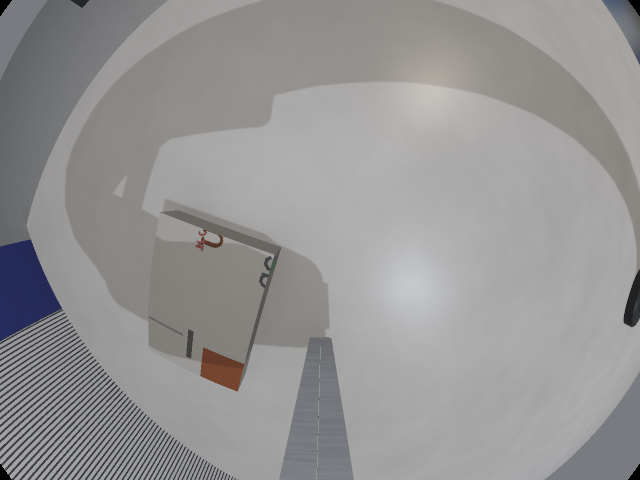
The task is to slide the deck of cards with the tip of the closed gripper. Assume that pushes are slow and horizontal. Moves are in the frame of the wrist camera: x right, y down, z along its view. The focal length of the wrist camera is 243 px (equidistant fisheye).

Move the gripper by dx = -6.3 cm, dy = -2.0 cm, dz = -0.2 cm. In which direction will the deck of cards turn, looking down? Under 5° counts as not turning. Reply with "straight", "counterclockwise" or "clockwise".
straight
